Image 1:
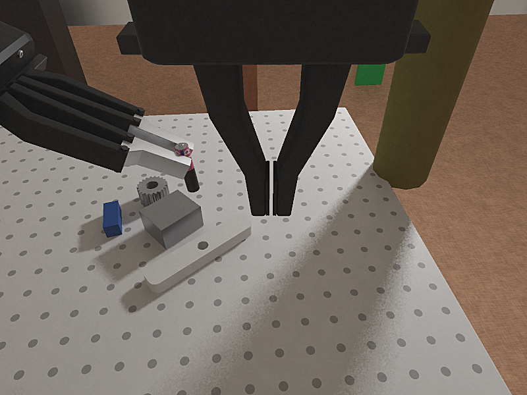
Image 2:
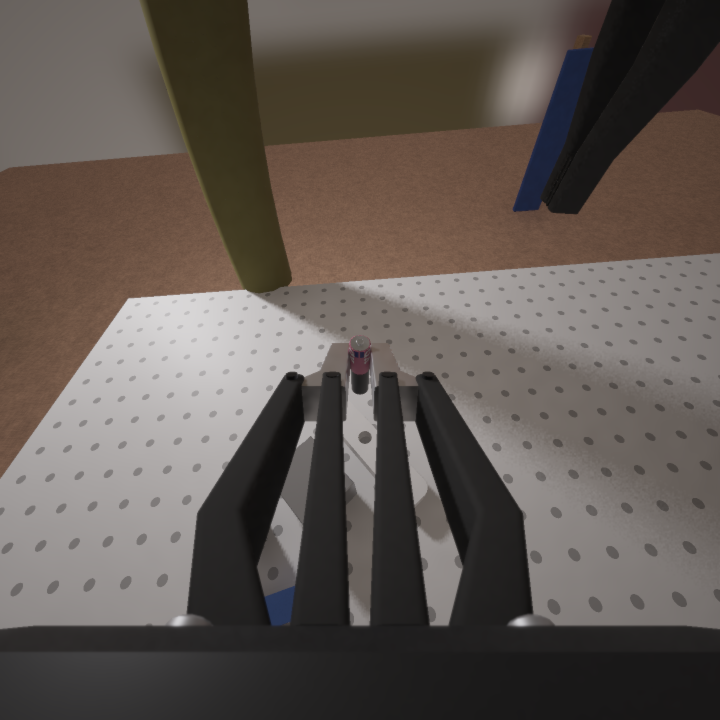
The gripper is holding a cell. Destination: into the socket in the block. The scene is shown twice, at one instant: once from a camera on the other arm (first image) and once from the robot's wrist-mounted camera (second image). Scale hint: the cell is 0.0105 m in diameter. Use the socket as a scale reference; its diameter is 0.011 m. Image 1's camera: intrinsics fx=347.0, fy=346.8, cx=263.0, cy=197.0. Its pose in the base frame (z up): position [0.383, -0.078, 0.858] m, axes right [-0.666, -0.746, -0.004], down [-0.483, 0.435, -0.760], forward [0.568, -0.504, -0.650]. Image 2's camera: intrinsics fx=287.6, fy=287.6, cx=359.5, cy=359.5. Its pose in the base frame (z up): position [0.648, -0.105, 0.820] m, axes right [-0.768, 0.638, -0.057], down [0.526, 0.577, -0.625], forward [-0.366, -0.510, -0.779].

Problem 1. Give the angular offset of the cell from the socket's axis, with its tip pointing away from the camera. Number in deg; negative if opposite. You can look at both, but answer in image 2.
4.5

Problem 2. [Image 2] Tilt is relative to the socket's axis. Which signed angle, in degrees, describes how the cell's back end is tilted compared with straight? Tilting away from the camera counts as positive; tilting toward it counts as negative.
-4.5°

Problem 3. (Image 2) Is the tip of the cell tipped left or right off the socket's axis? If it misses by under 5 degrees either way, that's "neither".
neither

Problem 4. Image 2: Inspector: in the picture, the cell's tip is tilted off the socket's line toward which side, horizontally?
Left
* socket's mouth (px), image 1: (202, 245)
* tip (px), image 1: (193, 188)
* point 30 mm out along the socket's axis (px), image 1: (198, 223)
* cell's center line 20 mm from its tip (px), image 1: (188, 170)
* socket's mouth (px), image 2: (365, 437)
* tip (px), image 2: (360, 387)
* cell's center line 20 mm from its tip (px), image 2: (360, 369)
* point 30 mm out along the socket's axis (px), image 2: (363, 420)
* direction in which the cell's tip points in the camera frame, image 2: [0.00, 0.57, 0.82]
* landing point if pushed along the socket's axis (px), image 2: (365, 436)
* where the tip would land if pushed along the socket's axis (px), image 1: (203, 245)
